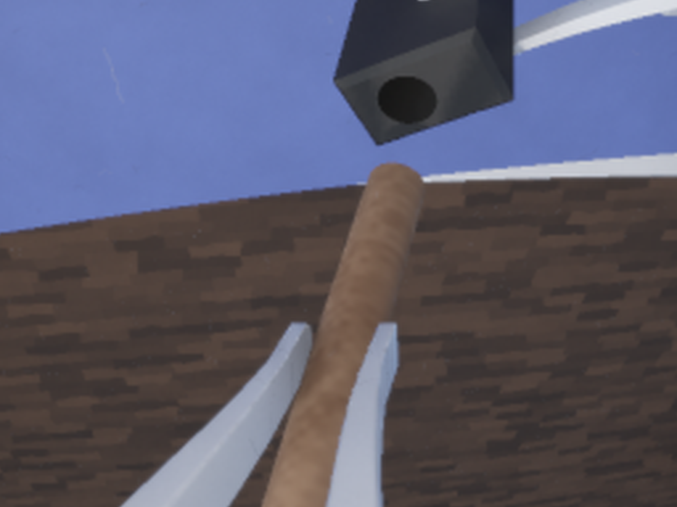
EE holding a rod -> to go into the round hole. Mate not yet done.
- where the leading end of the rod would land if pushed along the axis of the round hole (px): [405, 135]
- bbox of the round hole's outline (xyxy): [377, 75, 437, 123]

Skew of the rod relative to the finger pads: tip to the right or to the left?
right
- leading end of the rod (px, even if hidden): [398, 179]
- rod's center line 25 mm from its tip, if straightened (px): [386, 264]
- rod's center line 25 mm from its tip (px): [372, 263]
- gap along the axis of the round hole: 15.0 mm
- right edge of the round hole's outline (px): [436, 104]

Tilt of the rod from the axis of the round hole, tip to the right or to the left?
right
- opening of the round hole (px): [407, 100]

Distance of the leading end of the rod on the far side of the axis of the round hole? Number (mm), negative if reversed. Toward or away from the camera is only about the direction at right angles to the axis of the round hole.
10.1

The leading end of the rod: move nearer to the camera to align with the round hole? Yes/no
yes

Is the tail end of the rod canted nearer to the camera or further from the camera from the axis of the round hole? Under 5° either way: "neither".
neither
